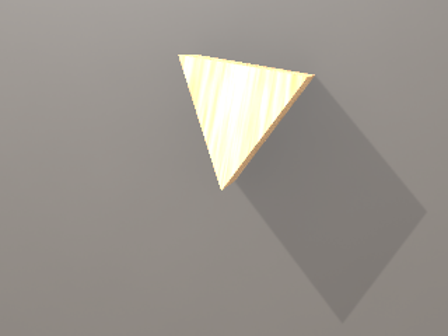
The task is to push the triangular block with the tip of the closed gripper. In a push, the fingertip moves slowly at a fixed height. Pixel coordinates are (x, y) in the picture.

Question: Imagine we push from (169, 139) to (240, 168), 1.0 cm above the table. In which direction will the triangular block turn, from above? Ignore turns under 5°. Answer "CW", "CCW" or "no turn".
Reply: CCW
